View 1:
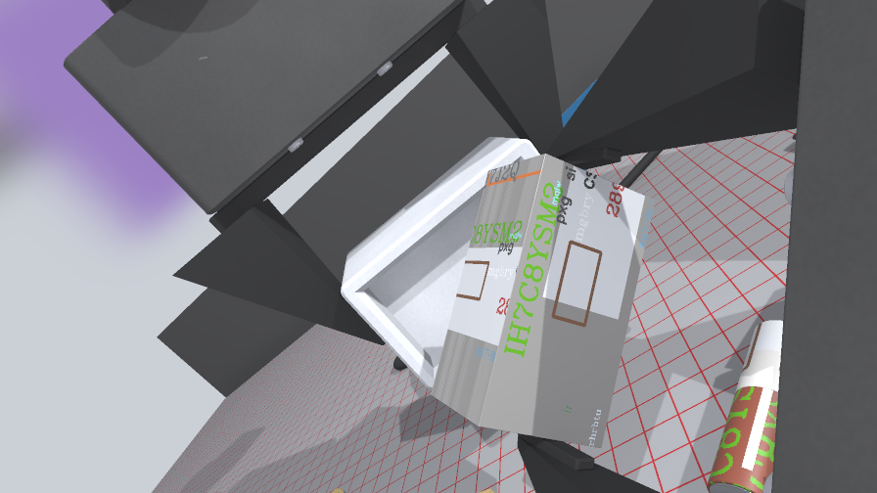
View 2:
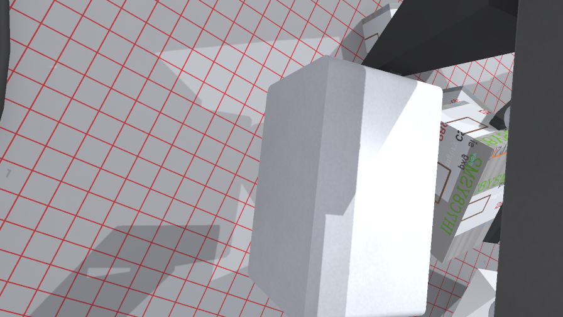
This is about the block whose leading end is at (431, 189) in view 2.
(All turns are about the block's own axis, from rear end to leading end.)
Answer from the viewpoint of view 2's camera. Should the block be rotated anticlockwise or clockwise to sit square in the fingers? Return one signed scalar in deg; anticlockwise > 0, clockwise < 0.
-9
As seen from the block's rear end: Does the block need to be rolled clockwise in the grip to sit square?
No
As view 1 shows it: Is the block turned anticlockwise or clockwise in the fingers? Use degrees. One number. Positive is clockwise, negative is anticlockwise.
+9
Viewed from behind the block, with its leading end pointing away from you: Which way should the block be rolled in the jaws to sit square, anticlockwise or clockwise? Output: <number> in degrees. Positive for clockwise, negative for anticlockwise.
-9
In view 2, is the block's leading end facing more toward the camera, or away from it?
Toward
